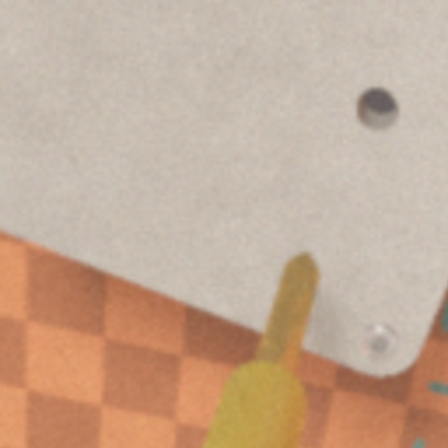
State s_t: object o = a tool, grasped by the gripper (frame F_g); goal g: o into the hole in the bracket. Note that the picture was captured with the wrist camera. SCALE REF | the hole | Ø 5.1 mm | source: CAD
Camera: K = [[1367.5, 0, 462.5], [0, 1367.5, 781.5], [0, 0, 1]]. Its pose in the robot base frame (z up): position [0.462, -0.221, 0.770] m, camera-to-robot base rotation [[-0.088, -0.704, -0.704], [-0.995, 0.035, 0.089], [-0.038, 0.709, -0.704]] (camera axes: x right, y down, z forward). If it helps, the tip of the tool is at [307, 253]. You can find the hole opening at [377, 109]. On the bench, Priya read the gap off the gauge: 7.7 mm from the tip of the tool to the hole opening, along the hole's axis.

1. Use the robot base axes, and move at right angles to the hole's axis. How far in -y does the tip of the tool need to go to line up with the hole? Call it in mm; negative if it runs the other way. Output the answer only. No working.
9.9
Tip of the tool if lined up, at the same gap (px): [372, 133]
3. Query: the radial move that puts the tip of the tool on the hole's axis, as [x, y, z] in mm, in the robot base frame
[13.5, -9.9, 0.0]
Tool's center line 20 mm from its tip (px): [289, 318]
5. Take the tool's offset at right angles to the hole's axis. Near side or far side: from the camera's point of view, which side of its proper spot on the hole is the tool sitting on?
Far side
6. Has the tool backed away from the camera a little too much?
Yes
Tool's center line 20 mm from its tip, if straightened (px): [286, 330]
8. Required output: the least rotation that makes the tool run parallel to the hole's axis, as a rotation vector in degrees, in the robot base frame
[-1, -4, 0]
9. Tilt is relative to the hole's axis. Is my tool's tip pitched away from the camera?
Yes.
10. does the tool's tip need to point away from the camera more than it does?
no
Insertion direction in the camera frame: [0.04, -0.71, 0.70]
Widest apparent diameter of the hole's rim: 45 px
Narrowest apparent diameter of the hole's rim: 41 px
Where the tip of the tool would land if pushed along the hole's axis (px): [314, 227]
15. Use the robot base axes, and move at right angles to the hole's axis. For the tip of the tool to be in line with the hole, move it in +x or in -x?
+x
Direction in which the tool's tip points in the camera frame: [0.02, -0.66, 0.75]
